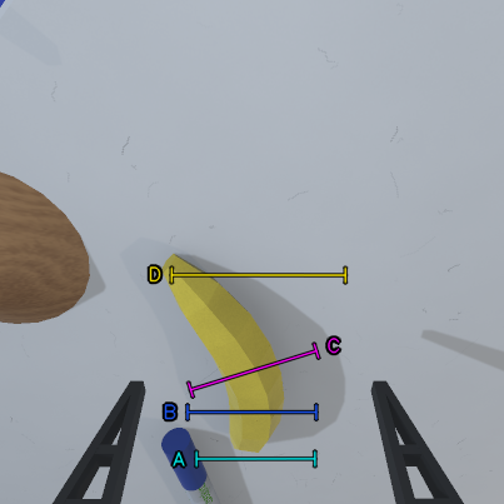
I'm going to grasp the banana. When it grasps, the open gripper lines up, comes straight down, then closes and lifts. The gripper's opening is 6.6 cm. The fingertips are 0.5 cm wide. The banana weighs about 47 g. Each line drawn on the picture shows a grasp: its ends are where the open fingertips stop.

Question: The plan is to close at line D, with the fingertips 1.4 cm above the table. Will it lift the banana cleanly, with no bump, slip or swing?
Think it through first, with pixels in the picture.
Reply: Open fingertips: [171, 275] and [345, 275]
Way in: clear.
Between the pads: nothing. They close 0.4 cm short of it.
Answer: No
